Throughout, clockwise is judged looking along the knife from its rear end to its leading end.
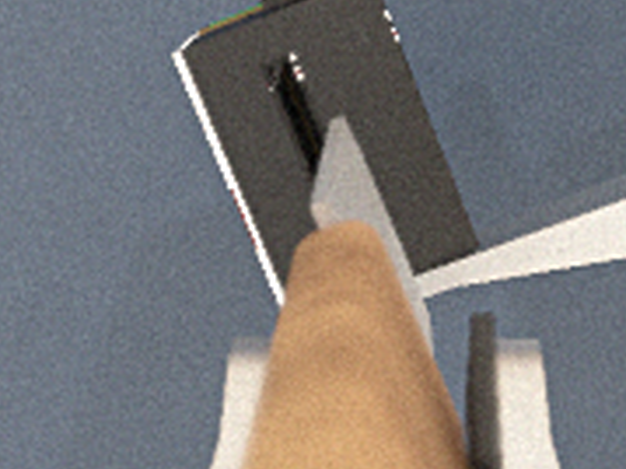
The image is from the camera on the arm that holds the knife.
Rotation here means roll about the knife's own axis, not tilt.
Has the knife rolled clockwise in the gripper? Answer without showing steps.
No

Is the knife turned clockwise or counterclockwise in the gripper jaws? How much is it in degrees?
23° counterclockwise
